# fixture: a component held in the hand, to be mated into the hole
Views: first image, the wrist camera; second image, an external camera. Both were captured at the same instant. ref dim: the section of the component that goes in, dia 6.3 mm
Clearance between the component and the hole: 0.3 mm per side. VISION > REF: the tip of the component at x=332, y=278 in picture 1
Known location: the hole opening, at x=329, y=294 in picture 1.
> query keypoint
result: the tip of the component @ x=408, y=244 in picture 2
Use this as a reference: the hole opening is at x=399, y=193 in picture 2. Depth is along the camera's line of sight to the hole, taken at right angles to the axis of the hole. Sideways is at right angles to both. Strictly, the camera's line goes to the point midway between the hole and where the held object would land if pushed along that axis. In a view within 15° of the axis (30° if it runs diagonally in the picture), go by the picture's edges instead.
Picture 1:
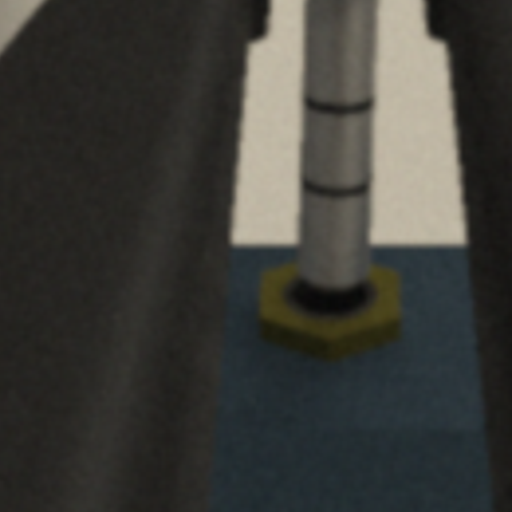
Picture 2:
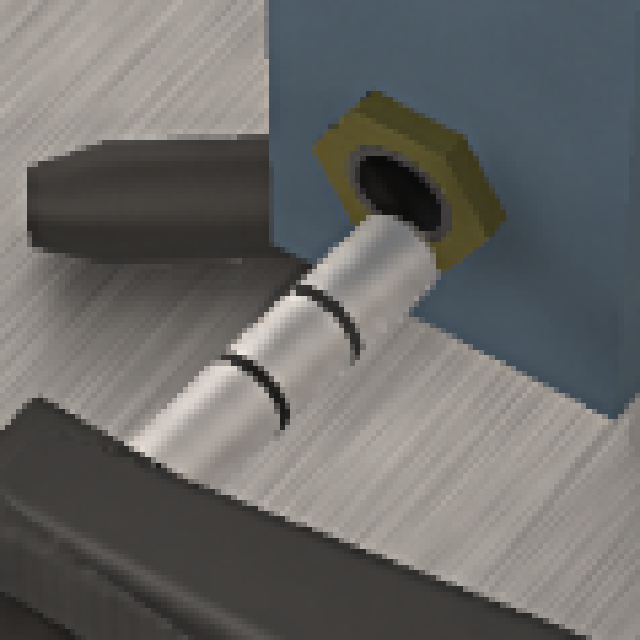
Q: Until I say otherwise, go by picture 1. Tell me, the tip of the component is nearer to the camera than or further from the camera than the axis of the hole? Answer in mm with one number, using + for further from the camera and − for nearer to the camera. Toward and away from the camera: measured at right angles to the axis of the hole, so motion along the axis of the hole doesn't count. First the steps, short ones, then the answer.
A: Picture 1: tip at x=332, y=278, hole at x=329, y=294
Picture 2: tip at x=408, y=244, hole at x=399, y=193
Let g be the gap along the axis, d the offset away from picture 1's camera, and s the offset to the right in picture 1
s ≈ 0.3 mm
In picture 1 it looks 1.3 mm out along the axis: 0.85 g + 0.53 d = 1.3
In picture 2 it looks 2.7 mm across the axis (right is positive): -0.91 d - 0.42 s = 2.7
Solving: g = 3.5 mm, d = -3.1 mm
Final answer: -3.1
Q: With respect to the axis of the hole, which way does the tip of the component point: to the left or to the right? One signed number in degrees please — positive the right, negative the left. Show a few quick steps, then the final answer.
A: Tip at x=332, y=278
20 mm back along its center line: x=339, y=62
If it were straight, that would be at x=331, y=69
The difference has a component of 8.9 px to the right
At about 11.79 px/mm, that's 8.9 / 11.79 = 0.8 mm
Its tail end leans asin(0.8 / 20) = 2° that way, so its tip points to the left
Final answer: -2
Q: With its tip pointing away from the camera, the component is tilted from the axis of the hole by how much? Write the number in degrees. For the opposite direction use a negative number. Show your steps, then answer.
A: Tip at x=332, y=278
20 mm back along its center line: x=339, y=62
If it were straight, that would be at x=331, y=69
The difference has a component of 8.7 px further from the camera
At about 5.27 px/mm, that's 8.7 / 5.27 = 1.7 mm
Its tail end leans asin(1.7 / 20) = 5° that way, so its tip points nearer to the camera
Final answer: -5
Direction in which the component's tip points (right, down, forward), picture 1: [-0.02, 0.98, 0.21]
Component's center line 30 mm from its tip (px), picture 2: x=119, y=517
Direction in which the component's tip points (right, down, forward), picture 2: [0.65, -0.60, 0.46]
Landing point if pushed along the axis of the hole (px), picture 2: x=437, y=210
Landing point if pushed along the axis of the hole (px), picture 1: x=333, y=313
